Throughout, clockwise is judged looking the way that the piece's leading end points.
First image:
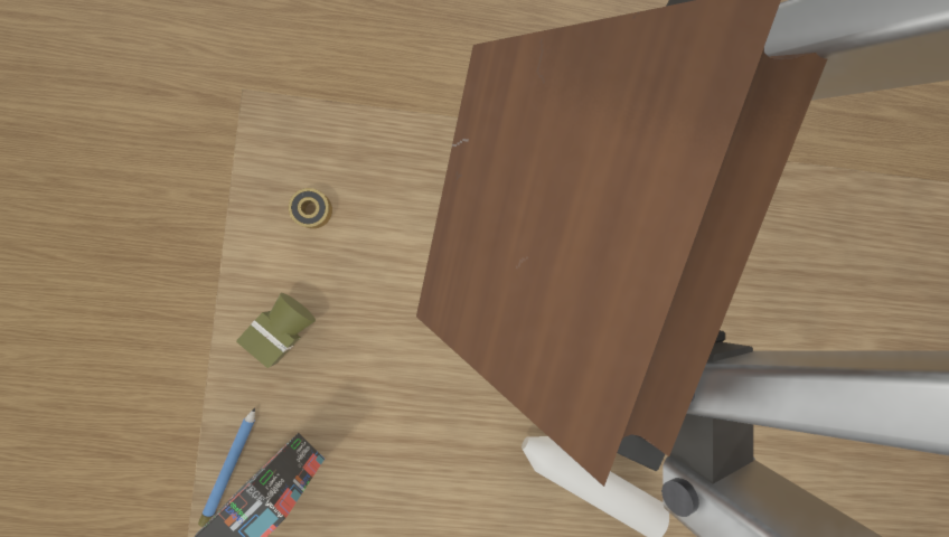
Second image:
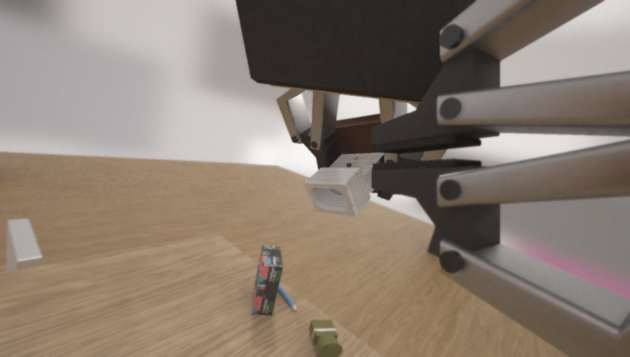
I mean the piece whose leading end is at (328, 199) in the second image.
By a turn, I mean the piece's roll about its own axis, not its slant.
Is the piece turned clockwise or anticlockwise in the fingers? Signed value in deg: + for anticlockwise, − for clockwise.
-18
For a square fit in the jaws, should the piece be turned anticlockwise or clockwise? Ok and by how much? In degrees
Anticlockwise, 18°
